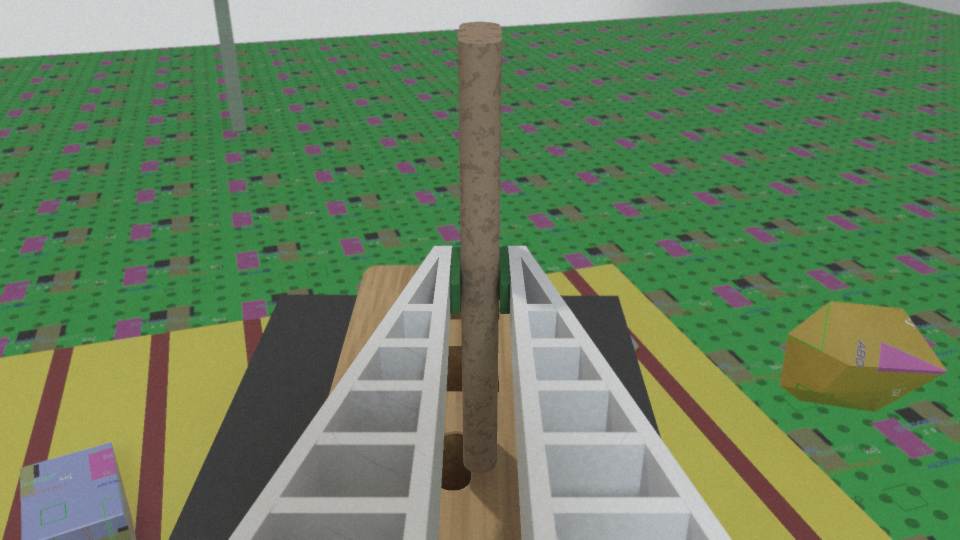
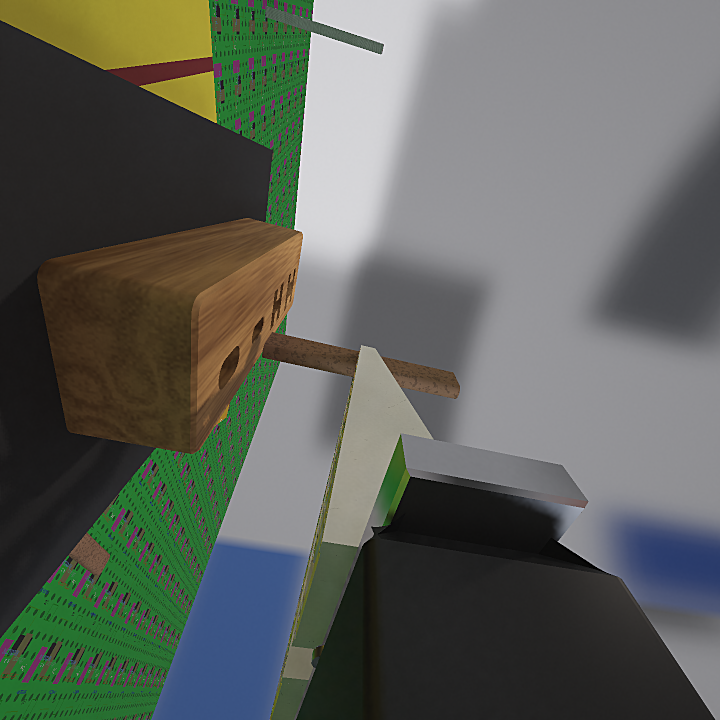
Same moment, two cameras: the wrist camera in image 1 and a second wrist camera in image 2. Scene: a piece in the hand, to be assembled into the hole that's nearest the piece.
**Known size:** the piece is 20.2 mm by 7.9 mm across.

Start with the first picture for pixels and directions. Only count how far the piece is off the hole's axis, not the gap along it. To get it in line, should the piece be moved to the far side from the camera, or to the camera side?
To the far side from the camera, 1 mm.
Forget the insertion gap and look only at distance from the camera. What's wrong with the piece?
Too close to the camera.
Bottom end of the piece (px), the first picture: (480, 444)
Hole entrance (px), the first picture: (454, 459)
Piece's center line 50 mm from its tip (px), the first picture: (479, 259)
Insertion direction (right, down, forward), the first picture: [0.00, 0.89, 0.47]
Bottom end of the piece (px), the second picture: (267, 344)
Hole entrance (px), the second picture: (258, 329)
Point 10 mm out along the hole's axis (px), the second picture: (279, 334)
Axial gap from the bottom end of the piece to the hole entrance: 5 mm
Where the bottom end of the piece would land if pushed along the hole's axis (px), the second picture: (256, 342)
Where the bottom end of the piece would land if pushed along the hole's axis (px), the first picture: (480, 461)
